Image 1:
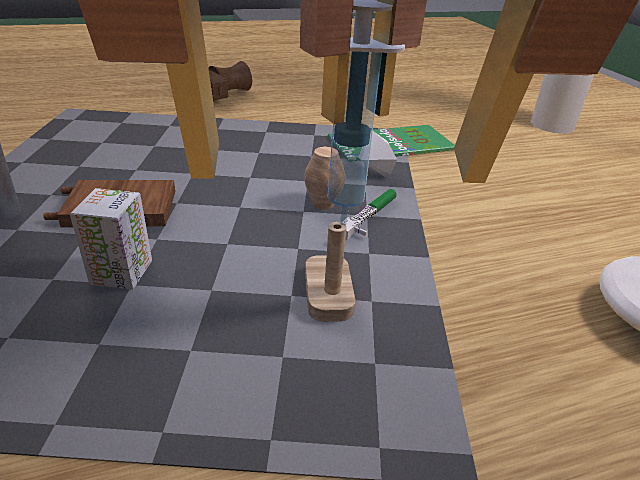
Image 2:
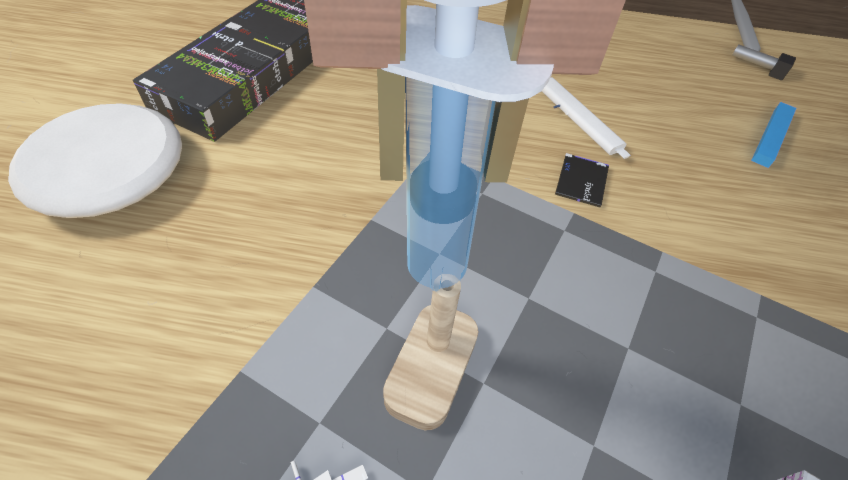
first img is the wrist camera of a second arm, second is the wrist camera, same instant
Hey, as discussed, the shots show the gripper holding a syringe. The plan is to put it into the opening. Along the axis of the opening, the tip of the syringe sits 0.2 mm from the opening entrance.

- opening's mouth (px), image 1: (337, 226)
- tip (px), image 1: (343, 223)
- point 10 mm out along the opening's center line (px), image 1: (338, 209)
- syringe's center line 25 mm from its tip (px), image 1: (347, 179)
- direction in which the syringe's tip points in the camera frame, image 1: [-0.06, 0.84, 0.54]
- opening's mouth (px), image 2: (447, 285)
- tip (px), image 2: (435, 287)
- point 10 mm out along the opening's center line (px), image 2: (450, 268)
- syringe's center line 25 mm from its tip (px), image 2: (438, 243)
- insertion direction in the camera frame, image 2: [-0.05, 0.60, 0.80]
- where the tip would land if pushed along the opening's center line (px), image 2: (435, 287)
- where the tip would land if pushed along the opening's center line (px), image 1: (343, 224)
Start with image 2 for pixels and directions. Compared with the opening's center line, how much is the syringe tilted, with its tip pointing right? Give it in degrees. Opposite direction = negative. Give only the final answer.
1
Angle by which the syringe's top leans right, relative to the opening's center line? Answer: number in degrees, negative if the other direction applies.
-1
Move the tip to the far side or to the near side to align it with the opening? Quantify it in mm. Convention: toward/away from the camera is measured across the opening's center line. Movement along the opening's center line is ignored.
1 mm to the far side
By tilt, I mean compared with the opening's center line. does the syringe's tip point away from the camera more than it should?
yes
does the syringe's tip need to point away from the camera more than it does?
no
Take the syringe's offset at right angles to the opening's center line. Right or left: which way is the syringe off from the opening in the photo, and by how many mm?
Left, 4 mm
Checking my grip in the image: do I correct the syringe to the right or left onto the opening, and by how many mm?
Right, 4 mm
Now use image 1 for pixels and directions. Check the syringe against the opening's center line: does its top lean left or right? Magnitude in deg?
0°
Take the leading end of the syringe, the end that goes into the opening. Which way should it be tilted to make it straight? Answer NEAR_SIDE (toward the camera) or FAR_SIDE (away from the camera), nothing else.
FAR_SIDE
